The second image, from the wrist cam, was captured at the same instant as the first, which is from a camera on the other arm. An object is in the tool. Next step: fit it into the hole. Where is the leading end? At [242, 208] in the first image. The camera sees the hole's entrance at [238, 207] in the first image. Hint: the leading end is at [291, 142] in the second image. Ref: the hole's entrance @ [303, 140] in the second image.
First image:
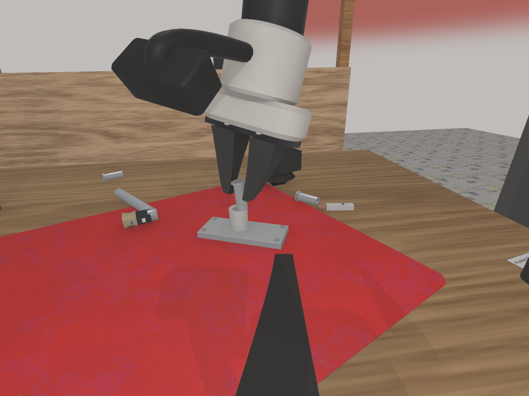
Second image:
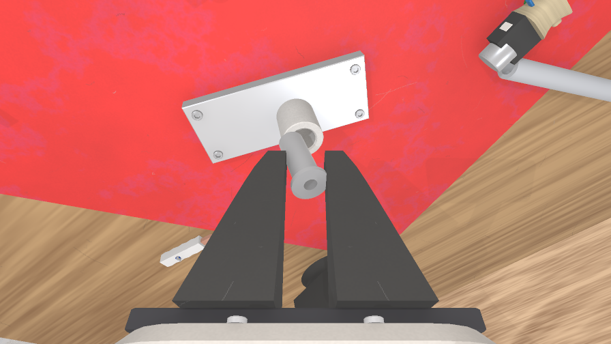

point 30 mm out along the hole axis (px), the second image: [316, 182]

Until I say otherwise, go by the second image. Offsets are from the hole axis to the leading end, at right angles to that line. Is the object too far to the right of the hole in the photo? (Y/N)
N

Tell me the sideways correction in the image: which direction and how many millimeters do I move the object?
Right, 6 mm
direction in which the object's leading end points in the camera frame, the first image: [0.11, 0.93, 0.36]
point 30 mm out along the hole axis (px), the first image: [236, 181]

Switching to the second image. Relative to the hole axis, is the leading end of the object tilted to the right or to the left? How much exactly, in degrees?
6 degrees left

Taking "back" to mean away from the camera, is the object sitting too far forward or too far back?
too far forward

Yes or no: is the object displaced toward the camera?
Yes

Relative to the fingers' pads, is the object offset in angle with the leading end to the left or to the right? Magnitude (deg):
17 degrees left
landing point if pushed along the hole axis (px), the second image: [290, 141]
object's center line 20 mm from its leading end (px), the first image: [239, 191]
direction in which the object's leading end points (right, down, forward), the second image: [-0.29, -0.63, 0.72]
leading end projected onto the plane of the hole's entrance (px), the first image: [242, 209]

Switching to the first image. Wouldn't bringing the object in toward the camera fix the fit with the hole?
No

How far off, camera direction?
4 mm too close to the camera.
